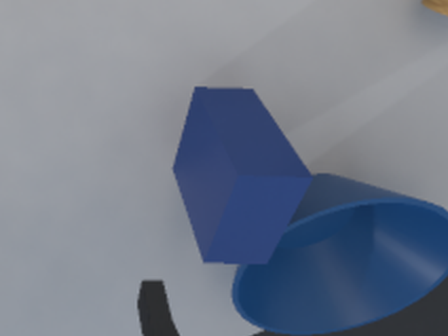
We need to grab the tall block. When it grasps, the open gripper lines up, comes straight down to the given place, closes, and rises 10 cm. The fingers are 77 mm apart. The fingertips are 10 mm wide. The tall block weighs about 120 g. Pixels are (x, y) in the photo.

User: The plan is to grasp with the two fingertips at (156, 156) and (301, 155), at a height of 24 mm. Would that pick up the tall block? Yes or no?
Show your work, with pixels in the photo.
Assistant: Way in: clear.
The fingers overlap it by 50 mm from their tips.
Width at the pads: 31 mm
Once gripped, the pads press on it head-on.
Weight: about 120 g
Center of mass: (229, 172), 1 mm horizontally from the middle of where it's gripped
The pads can hold that.
Answer: Yes
